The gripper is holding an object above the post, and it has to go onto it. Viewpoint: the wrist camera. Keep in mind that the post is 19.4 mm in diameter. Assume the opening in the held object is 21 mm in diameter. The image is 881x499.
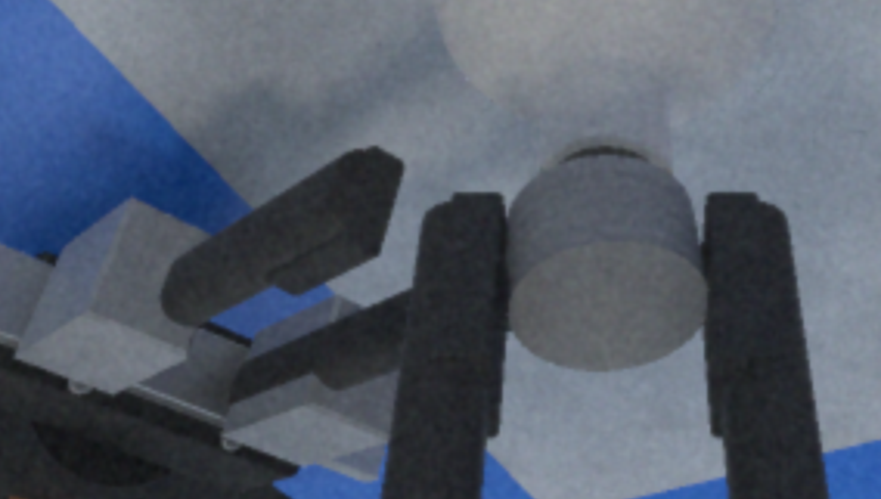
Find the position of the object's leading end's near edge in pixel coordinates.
[599, 153]
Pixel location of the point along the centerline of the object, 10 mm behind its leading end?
[606, 280]
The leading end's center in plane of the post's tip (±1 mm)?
No
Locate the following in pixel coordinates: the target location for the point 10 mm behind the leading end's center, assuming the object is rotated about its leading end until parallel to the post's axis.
[599, 281]
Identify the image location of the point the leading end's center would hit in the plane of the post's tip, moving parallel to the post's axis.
[600, 160]
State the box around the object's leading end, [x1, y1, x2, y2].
[505, 154, 693, 284]
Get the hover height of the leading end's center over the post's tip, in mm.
11.7 mm
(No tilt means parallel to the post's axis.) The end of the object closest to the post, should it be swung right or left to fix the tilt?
It should be swung right.
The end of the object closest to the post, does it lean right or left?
It leans left.
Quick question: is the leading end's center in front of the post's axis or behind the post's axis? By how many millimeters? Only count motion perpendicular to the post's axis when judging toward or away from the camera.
In front, 5.2 mm
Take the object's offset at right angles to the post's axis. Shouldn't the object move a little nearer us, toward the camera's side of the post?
No
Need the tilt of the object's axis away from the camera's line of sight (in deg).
47°
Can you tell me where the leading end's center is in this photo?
[599, 222]
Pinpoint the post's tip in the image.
[605, 186]
